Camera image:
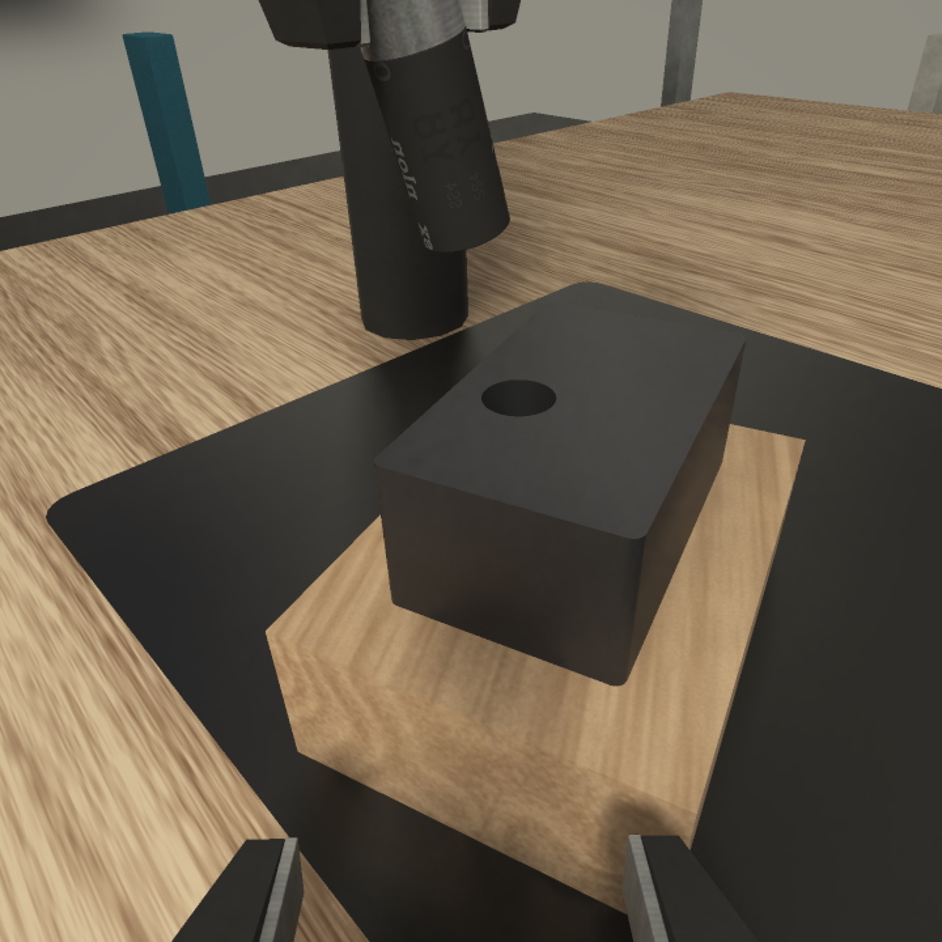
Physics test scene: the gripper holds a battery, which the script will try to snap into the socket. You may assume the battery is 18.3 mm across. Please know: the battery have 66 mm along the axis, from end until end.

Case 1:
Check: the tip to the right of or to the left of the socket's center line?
Left

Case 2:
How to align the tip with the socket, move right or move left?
Right

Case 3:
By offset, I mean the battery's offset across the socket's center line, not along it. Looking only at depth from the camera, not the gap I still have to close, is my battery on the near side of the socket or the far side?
It's on the near side.

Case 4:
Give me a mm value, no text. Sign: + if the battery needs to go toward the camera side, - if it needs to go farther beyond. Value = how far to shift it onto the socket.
-12.5

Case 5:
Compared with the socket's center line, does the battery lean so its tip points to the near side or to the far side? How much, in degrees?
8 degrees to the far side

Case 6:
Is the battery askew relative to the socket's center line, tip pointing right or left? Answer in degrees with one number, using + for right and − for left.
13
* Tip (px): (466, 230)
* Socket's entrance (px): (518, 397)
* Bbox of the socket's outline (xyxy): [481, 379, 556, 416]
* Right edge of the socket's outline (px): (556, 396)
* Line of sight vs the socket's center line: 61 degrees
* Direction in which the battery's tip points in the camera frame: [0.25, 0.71, 0.66]

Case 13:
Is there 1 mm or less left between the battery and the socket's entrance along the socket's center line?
No
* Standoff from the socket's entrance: 45.7 mm
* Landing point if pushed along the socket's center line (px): (473, 424)
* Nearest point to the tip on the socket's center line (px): (519, 211)
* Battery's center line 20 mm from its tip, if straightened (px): (462, 123)
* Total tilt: 15 degrees
